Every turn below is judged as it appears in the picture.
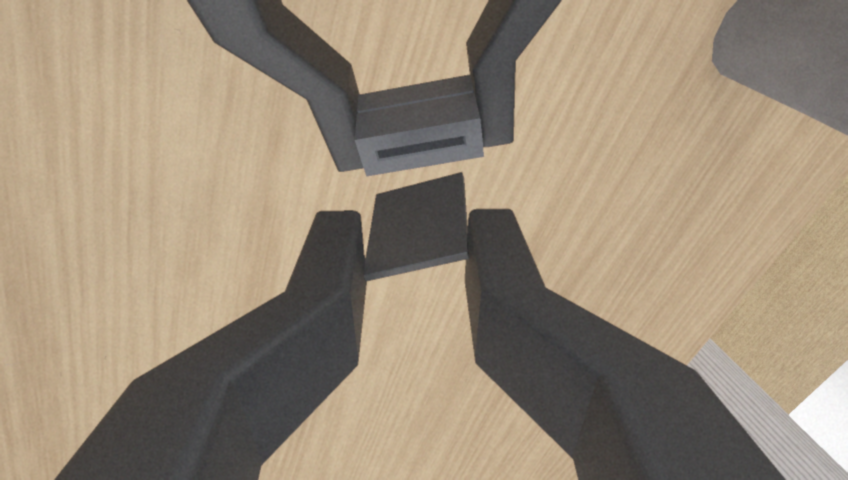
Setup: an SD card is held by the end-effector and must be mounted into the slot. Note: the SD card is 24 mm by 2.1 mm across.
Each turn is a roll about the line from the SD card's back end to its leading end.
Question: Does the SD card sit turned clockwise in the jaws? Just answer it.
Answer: No
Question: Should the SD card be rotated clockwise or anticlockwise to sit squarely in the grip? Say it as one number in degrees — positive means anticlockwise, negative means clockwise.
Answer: -18
